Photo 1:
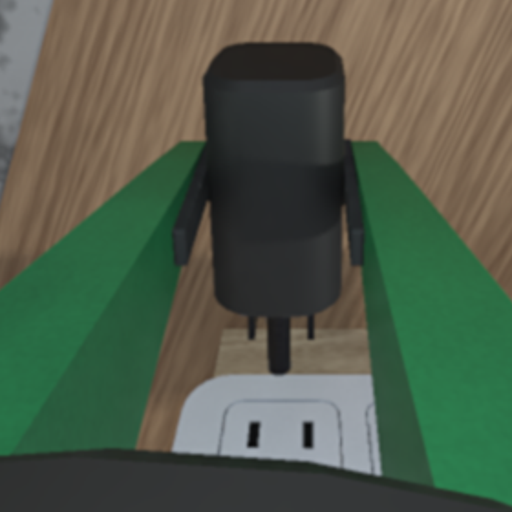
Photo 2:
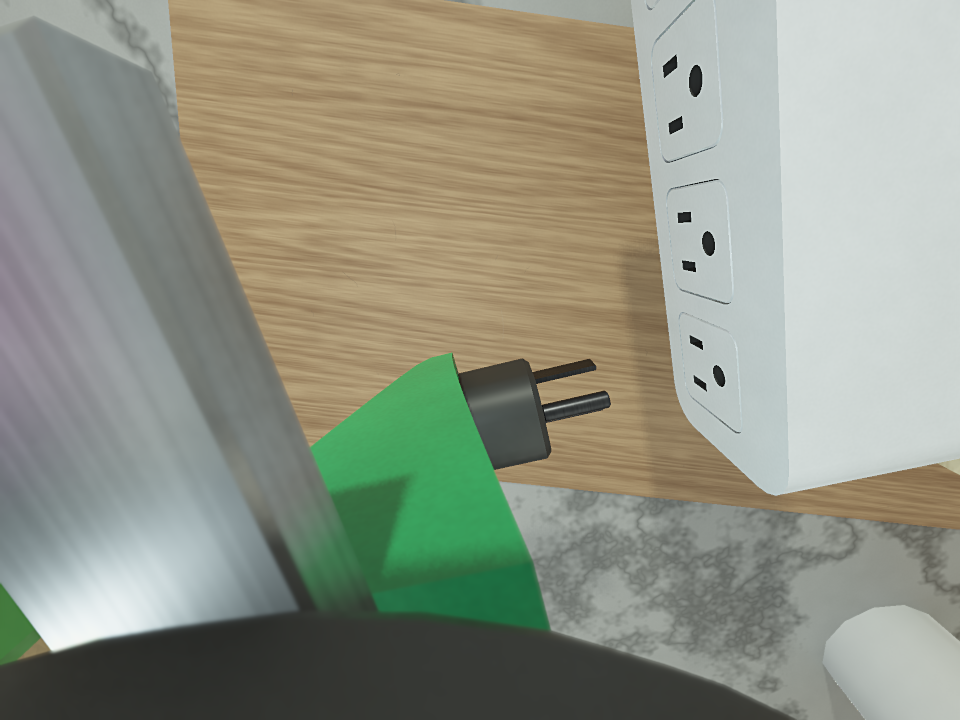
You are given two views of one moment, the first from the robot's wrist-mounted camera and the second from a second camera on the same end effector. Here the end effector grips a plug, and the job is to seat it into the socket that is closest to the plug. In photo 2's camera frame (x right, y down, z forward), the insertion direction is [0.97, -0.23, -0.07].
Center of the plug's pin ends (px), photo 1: [280, 348]
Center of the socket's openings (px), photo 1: [279, 453]
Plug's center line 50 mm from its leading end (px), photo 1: [276, 130]
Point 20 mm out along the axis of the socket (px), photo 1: [278, 382]
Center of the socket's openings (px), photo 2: [707, 368]
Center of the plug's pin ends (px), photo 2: [602, 390]
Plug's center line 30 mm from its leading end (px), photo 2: [498, 414]
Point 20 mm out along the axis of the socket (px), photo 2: [635, 385]
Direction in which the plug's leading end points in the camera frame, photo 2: [0.97, -0.23, -0.07]
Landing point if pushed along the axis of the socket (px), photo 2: [707, 366]
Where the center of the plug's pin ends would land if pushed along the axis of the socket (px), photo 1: [282, 453]
